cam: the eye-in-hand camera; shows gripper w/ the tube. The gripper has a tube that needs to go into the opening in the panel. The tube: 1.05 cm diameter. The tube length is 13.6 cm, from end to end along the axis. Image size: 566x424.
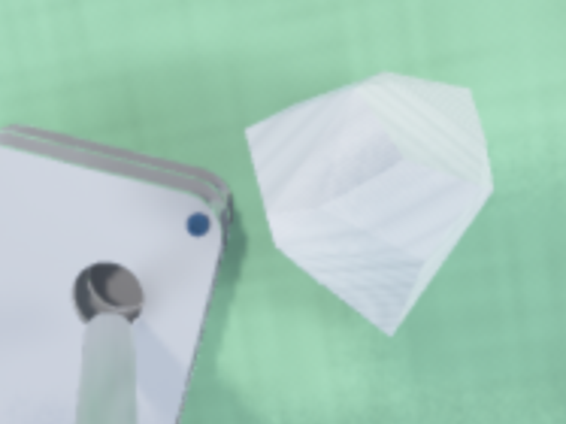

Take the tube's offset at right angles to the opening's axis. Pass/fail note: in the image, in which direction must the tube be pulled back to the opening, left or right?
Left
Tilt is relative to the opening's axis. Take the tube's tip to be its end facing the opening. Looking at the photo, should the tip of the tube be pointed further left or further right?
It should be pointed further right.
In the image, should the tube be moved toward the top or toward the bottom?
Top
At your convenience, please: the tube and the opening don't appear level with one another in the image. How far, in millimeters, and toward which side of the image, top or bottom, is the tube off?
Toward the bottom, 4 mm
